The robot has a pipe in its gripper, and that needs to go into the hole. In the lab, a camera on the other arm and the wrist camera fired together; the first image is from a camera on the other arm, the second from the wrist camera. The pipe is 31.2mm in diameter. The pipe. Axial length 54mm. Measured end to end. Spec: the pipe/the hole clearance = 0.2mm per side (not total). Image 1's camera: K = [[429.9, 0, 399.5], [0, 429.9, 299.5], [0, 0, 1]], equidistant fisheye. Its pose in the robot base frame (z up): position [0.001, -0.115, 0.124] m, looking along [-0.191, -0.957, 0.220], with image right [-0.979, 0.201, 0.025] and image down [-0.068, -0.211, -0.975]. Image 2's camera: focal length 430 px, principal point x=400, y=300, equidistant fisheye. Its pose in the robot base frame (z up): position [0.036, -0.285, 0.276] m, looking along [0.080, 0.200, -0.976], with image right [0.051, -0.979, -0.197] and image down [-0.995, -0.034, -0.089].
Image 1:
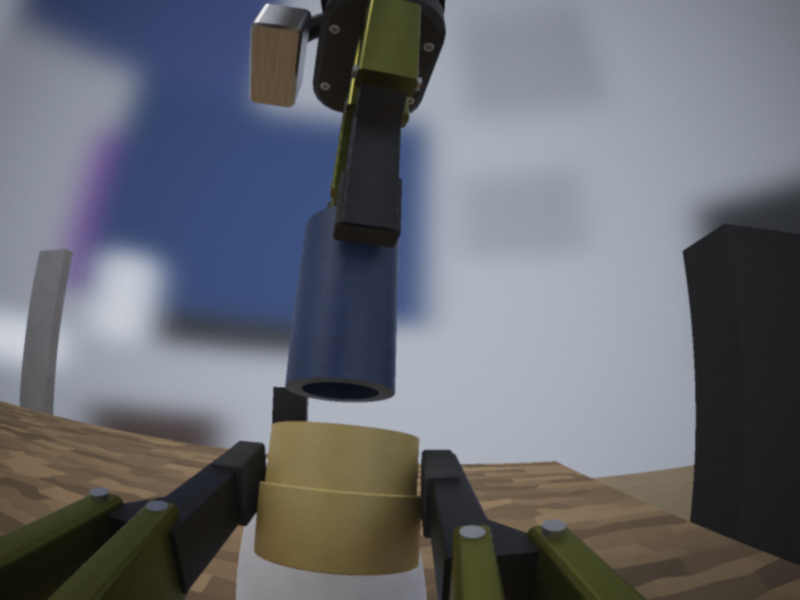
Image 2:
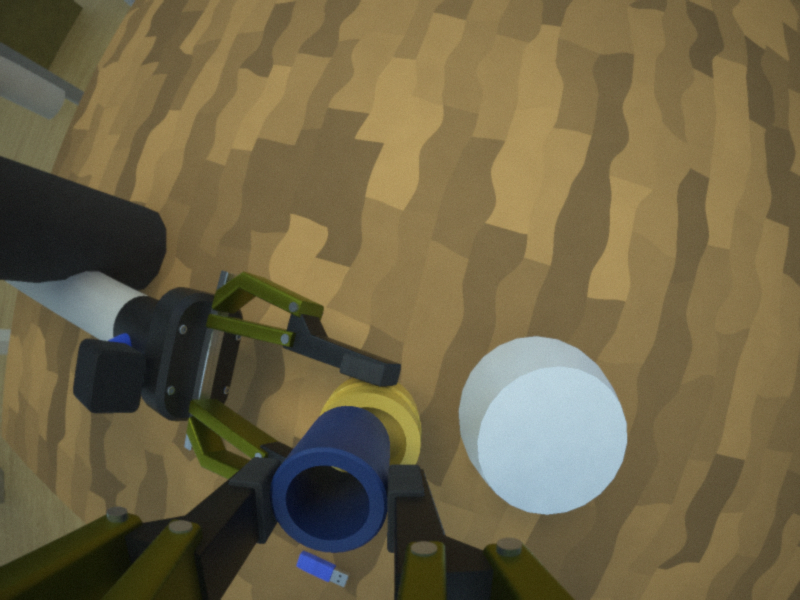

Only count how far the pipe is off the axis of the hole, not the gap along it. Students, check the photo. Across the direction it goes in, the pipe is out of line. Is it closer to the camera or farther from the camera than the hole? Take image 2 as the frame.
Closer
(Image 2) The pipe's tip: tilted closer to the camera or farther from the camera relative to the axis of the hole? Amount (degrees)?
2 degrees farther
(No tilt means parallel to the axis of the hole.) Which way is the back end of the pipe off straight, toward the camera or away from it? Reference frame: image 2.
Toward the camera, by 2°.
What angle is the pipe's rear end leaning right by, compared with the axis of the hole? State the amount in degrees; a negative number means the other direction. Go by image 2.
-1
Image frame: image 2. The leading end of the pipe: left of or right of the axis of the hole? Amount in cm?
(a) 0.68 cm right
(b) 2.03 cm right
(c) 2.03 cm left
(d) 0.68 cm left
d
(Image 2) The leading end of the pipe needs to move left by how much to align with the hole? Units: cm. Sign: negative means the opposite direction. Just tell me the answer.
-0.68
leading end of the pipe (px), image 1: x=340, y=391
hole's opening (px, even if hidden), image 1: x=345, y=435
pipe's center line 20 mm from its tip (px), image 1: x=344, y=325
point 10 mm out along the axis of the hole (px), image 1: x=348, y=402
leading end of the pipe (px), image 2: x=348, y=445
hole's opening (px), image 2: x=367, y=444
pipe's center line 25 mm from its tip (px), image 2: x=340, y=467
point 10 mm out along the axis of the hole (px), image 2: x=365, y=452
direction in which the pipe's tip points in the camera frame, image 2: [-0.01, 0.04, 1.00]
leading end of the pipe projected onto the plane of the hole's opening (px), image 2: x=351, y=436
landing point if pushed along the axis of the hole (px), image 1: x=336, y=431
